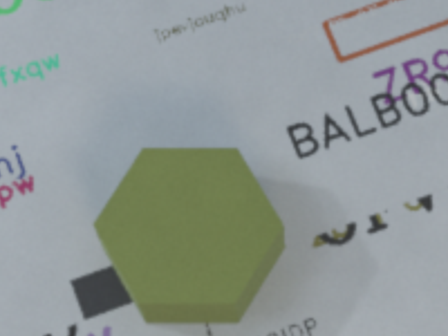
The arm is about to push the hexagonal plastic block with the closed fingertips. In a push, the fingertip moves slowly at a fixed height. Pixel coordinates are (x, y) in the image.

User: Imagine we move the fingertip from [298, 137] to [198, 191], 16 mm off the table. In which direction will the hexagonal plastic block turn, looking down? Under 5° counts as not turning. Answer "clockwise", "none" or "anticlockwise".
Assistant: anticlockwise
